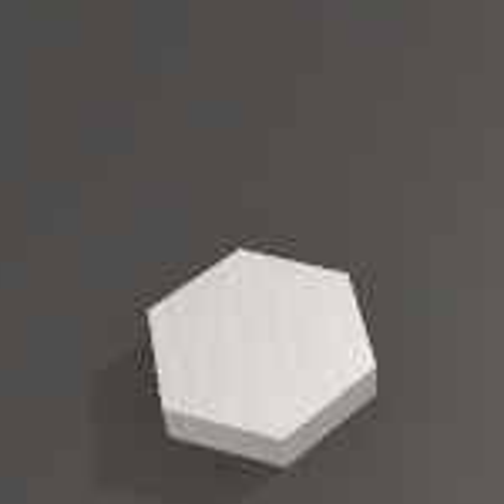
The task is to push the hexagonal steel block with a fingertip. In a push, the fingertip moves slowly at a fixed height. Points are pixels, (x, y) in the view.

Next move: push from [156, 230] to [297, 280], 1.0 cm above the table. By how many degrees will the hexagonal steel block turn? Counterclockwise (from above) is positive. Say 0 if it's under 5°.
-29
